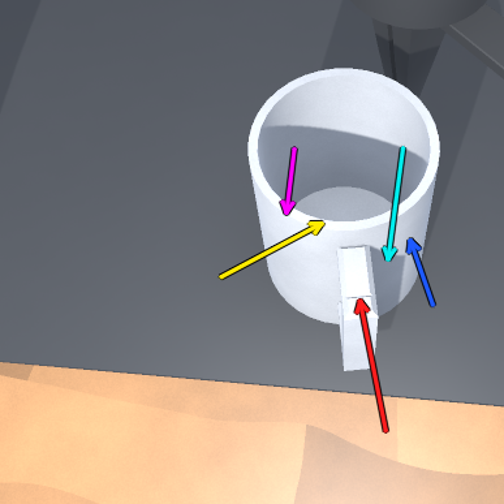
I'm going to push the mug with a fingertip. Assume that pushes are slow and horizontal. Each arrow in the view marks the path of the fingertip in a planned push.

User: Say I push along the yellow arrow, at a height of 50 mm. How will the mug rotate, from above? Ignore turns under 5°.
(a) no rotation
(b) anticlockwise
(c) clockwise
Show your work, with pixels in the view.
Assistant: The push goes from (221, 276) to (321, 223).
In the view, it goes mostly right.
The center of mass is at (345, 224). Projected to the push's height, it's at (345, 212).
The push's line passes through the center of mass.
Pushing right, through the center of mass, slides it with almost no turn.
Answer: a
